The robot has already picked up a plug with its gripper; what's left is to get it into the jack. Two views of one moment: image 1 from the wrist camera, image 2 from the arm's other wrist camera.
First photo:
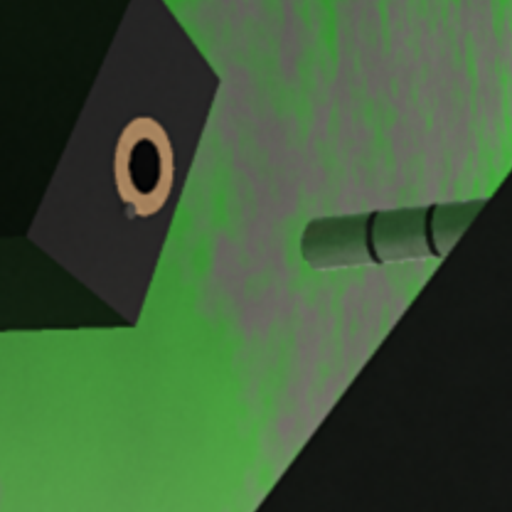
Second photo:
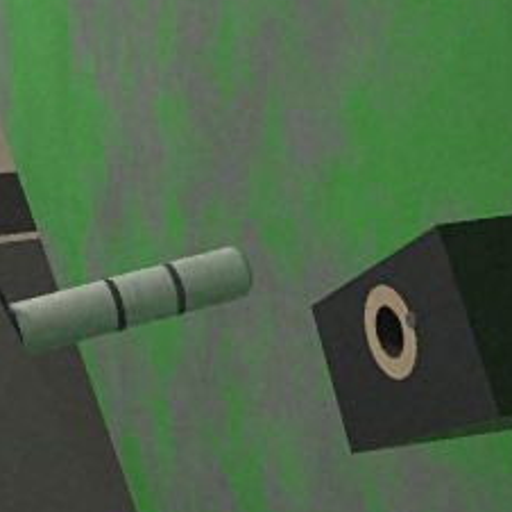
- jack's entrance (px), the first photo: (145, 166)
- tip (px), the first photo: (310, 245)
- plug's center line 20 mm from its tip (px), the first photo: (463, 227)
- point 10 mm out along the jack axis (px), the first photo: (222, 161)
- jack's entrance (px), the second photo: (389, 331)
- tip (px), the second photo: (244, 270)
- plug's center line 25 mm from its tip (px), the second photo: (48, 322)
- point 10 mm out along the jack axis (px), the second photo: (314, 342)
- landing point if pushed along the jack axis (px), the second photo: (394, 250)
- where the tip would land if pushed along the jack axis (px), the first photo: (162, 251)
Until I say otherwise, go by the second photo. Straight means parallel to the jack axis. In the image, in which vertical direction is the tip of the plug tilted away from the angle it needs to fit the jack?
Up
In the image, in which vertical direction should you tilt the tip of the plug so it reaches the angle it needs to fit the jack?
Down
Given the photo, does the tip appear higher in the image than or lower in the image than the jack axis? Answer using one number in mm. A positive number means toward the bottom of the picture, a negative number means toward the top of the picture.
-9.9
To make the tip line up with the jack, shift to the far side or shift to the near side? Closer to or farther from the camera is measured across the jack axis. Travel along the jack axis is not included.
far side
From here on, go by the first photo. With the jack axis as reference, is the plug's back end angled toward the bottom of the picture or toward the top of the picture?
up
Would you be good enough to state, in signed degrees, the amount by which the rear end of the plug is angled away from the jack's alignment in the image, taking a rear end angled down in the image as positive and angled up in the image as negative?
-4°
